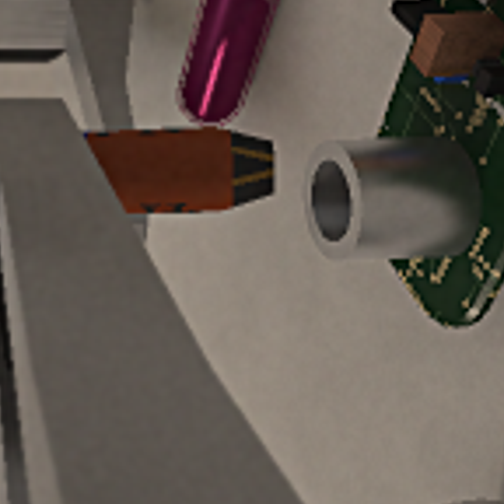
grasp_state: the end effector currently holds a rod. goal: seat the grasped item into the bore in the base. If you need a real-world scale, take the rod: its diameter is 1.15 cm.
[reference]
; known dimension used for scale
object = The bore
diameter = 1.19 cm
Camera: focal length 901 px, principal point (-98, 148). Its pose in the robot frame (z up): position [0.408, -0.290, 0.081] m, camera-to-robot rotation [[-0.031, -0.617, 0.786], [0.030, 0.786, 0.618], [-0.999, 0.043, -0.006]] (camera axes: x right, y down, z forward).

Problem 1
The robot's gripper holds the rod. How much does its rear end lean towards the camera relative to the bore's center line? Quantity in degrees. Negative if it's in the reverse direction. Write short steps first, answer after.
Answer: If it were straight, the rod would be seen about 67° from end-on
It's seen about 85° from end-on
Its rear end leans 85 - 67 = 18° away from the camera, so its leading end points towards the camera
Final answer: -18

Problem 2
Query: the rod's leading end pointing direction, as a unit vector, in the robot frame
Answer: [-0.23, -0.18, -0.96]

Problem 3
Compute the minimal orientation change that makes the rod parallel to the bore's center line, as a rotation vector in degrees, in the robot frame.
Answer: [10, -14, 0]

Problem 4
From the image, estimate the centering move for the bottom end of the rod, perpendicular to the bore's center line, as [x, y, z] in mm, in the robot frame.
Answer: [5.5, 11.5, 0.0]

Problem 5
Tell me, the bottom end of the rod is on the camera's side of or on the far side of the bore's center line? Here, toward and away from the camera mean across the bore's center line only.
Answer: camera's side

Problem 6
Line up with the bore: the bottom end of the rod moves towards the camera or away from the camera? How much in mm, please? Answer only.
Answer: 11.7 mm away

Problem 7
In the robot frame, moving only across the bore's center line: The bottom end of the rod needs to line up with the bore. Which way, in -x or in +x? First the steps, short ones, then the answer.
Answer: Move down in the image ≈ 4.9 mm, along [-0.66, 0.75, 0.00]
Move away from the camera ≈ 11.7 mm, along [0.75, 0.66, 0.00]
x: 4.9 × -0.66 + 11.7 × 0.75 = 5.5 mm
Final answer: +x

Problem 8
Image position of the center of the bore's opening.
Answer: (330, 200)

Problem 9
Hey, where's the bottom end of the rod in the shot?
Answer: (272, 167)

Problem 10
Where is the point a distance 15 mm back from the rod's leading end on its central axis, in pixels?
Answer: (154, 171)

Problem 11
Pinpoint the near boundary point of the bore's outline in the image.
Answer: (351, 200)

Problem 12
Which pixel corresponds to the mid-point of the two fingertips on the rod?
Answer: (17, 164)

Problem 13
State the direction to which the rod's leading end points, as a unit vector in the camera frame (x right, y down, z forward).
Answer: [0.96, -0.04, -0.29]

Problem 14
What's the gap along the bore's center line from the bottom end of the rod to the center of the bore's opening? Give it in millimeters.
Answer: 12.9 mm

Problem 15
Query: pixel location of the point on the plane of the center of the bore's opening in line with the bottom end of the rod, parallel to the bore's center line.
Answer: (370, 163)
